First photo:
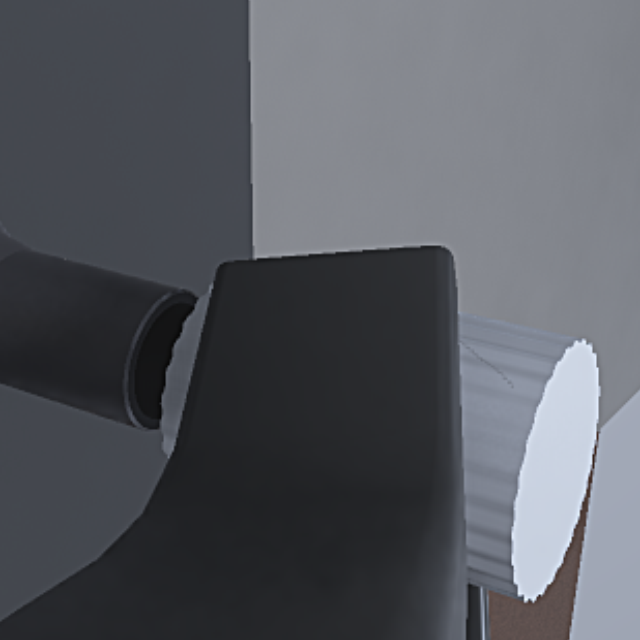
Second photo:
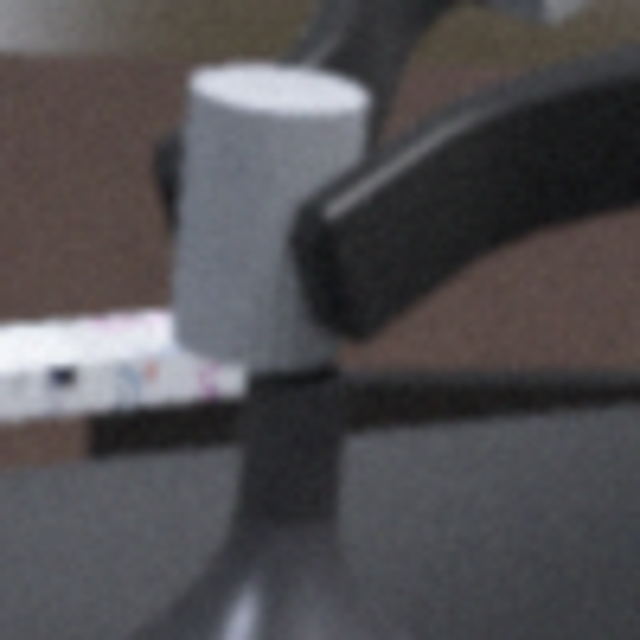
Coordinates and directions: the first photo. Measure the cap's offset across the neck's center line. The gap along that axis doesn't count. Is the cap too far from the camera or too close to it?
Too far from the camera, by 4.6 mm.
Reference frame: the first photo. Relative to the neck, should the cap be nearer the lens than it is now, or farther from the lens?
Nearer
